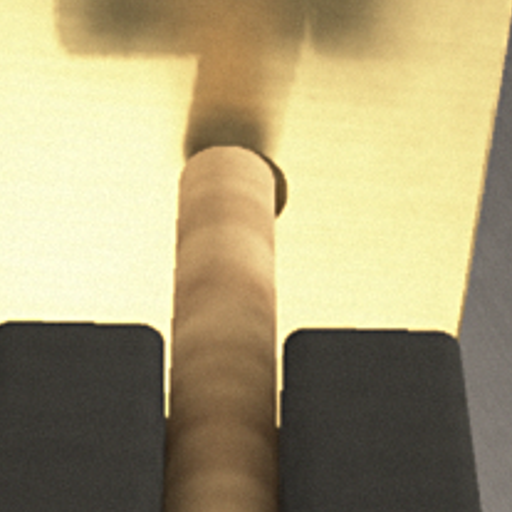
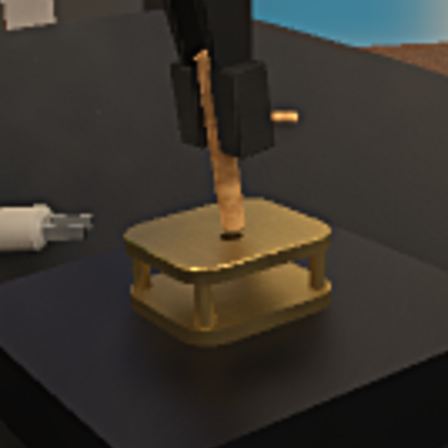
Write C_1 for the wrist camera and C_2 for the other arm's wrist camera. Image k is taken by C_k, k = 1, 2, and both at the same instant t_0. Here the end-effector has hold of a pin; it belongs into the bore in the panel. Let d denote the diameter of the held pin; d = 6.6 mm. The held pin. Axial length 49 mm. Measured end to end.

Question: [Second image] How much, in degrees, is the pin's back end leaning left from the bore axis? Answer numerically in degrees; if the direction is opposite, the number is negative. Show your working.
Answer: Tip at (234, 227)
20 mm back along its center line: (224, 158)
If it were straight, that would be at (230, 156)
The difference has a component of 7.0 px left
At about 3.82 px/mm, that's 7.0 / 3.82 = 1.8 mm
Its back end leans asin(1.8 / 20) = 5° that way, so its tip points right
Final answer: 5
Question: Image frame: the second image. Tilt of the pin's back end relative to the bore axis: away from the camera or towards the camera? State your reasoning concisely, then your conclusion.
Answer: If it were straight, the pin would be seen about 70° from end-on
It's seen about 67° from end-on
Its back end leans 70 - 67 = 3° towards the camera, so its tip points away from the camera
Final answer: towards
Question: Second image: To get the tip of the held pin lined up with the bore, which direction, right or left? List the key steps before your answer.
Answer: Tip at (234, 227), bore at (230, 236)
Gap along the axis ≈ 1.8 mm
Pushed straight in, it lands at (234, 233)
Its miss has a component of 3.6 px right
Scale that way ≈ 3.7 px/mm
Offset = 3.6 / 3.7 = 1.0 mm
Final answer: left
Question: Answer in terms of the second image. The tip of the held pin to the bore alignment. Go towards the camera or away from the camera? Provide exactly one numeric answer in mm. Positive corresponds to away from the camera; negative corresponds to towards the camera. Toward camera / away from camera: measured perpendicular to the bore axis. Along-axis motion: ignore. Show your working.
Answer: The second image: tip at (234, 227), bore at (230, 236)
The first image: tip at (226, 180), bore at (239, 192)
Let g be the gap along the axis, d the offset away from the second image's camera, and s the offset to the right in the second image
s ≈ 1.0 mm
In the second image it looks 2.4 mm out along the axis: 0.94 g + 0.34 d = 2.4
In the first image it looks -0.9 mm across the axis (right is positive): -0.77 d + 0.64 s = -0.9
Solving: g = 1.8 mm, d = 2.0 mm
Final answer: -2.0
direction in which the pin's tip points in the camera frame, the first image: [0.04, -0.49, 0.87]
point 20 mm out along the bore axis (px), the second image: (227, 165)
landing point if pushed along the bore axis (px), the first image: (226, 166)
